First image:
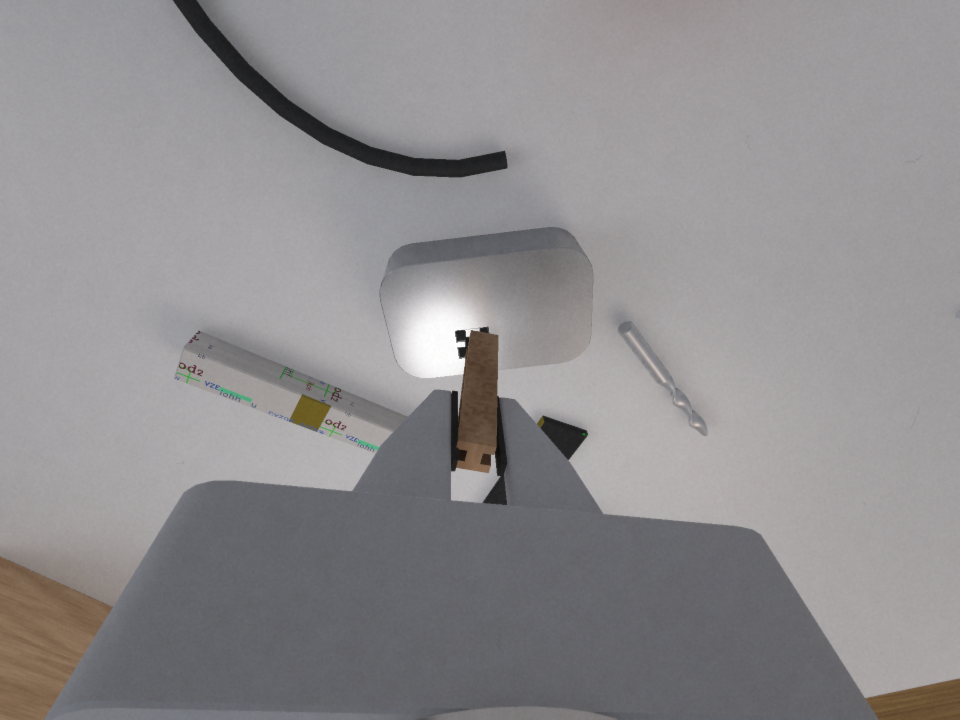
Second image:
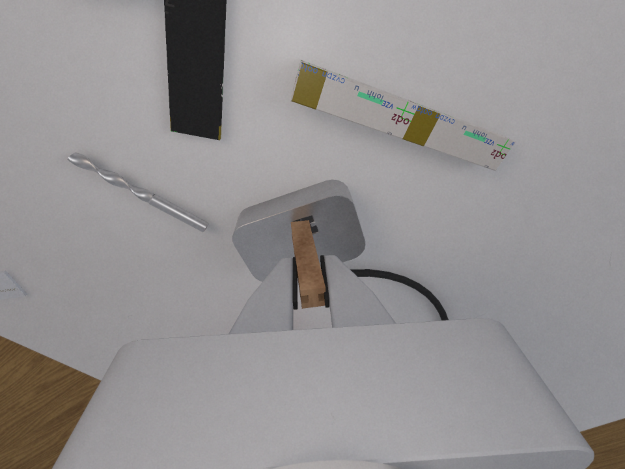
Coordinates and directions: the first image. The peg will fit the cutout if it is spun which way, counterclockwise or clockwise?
counterclockwise
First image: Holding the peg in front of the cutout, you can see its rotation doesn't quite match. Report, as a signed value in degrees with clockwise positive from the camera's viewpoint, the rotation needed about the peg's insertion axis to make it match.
-17 degrees
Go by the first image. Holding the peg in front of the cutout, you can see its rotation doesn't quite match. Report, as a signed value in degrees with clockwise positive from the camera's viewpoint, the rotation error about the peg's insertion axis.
+17 degrees
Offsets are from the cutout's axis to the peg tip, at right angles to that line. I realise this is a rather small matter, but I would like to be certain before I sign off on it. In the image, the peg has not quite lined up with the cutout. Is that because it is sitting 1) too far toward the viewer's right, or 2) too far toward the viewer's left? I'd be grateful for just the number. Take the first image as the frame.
1
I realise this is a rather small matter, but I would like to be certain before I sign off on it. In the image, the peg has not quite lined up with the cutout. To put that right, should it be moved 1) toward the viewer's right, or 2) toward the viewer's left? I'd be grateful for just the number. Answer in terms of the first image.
2
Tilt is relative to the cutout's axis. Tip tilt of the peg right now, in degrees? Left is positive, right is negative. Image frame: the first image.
-5°
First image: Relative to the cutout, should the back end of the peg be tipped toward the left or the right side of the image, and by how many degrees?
Toward the right side, 5 degrees
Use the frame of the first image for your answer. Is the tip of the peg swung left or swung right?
It's swung right.
